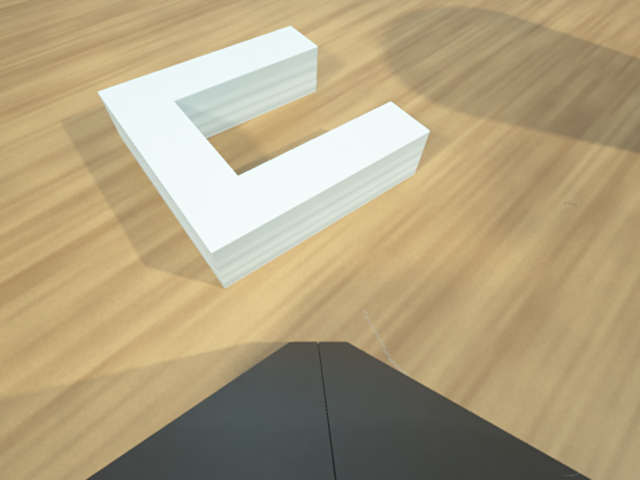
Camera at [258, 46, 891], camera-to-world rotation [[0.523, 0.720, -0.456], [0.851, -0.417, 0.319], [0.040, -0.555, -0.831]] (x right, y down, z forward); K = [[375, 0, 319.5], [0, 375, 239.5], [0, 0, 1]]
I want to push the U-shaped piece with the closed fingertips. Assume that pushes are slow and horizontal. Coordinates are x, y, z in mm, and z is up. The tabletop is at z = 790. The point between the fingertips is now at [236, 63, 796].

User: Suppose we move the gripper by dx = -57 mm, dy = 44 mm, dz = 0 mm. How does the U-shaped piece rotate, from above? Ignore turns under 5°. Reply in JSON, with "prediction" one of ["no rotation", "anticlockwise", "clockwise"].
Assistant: {"prediction": "anticlockwise"}

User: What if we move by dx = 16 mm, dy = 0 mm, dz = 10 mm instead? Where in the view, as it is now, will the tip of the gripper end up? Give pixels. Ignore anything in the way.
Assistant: [360, 409]

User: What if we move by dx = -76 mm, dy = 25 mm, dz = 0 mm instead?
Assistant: [268, 143]
